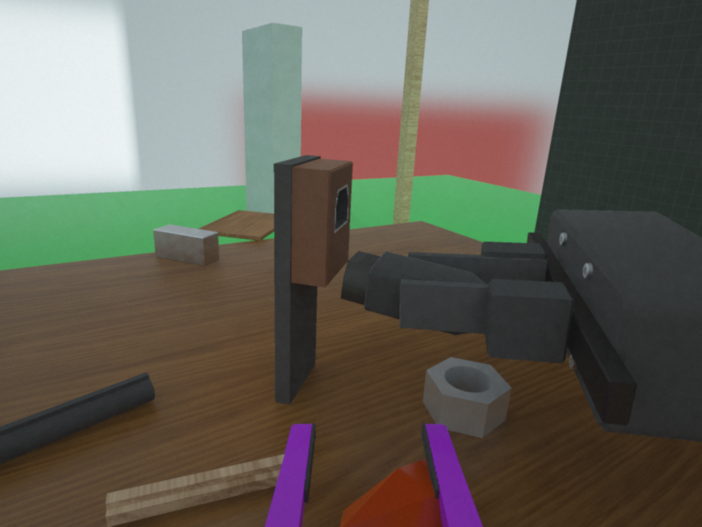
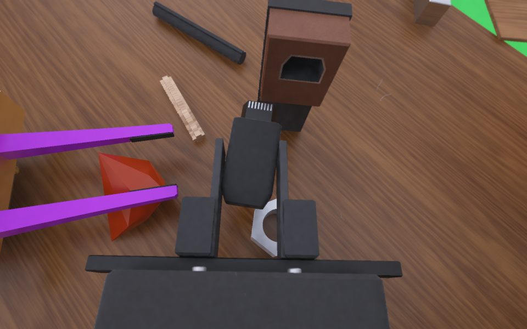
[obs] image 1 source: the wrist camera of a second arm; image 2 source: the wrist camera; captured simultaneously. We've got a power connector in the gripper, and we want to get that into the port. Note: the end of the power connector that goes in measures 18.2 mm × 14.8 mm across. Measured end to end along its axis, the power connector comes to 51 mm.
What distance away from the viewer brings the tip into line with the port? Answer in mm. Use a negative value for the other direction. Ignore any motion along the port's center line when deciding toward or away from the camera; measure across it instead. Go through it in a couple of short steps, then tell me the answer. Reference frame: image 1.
Image 1: tip at [350, 272], port at [342, 207]
Image 2: tip at [260, 108], port at [302, 69]
Let g be the gap along the axis, d the offset away from image 1's camera, and s the offset downward in image 1
s ≈ 26.0 mm
In image 1 it looks 5.9 mm out along the axis: 0.97 g + 0.25 d - 0.02 s = 5.9
In image 2 it looks -21.6 mm across the axis (right is positive): 0.88 d - 0.47 s = -21.6
Solving: g = 9.4 mm, d = -10.7 mm
So: 10.7
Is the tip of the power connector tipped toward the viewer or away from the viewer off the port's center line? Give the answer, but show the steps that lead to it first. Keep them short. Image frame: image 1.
If it were straight, the power connector would be seen about 77° from end-on
It's seen about 75° from end-on
Its back end leans 77 - 75 = 2° toward the viewer, so its tip points away from the viewer
So: away
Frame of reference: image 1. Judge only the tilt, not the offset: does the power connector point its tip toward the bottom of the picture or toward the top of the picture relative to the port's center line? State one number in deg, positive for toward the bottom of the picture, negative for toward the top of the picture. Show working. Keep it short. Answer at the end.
Tip at [350, 272]
10 mm back along its center line: [374, 279]
If it were straight, that would be at [375, 276]
The difference has a component of 3.0 px toward the bottom of the picture
At about 2.56 px/mm, that's 3.0 / 2.56 = 1.2 mm
Its back end leans asin(1.2 / 10) = 7° that way, so its tip points toward the top of the picture
So: -7
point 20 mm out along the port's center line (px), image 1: [389, 212]
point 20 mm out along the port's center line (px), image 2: [302, 106]
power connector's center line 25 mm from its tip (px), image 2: [252, 153]
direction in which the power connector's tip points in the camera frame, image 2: [0.15, -0.95, 0.27]
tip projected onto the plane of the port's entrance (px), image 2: [261, 93]
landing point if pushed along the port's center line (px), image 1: [328, 269]
